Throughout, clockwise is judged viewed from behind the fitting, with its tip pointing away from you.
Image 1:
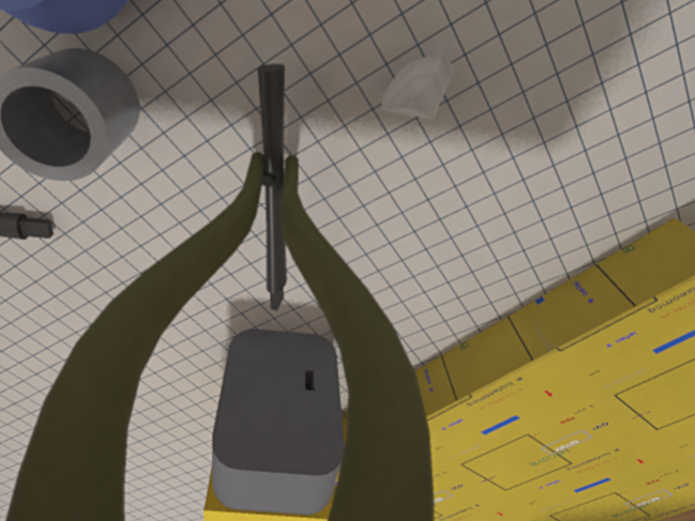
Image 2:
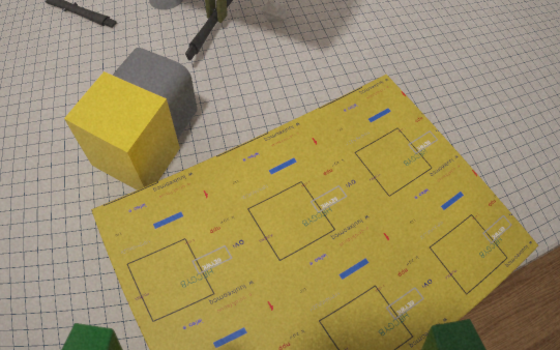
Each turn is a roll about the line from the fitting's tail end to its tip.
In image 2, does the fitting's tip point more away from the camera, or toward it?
Toward
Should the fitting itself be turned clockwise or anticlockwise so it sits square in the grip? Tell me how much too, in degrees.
Anticlockwise, 18°
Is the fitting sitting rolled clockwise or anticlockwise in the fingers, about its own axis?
Clockwise
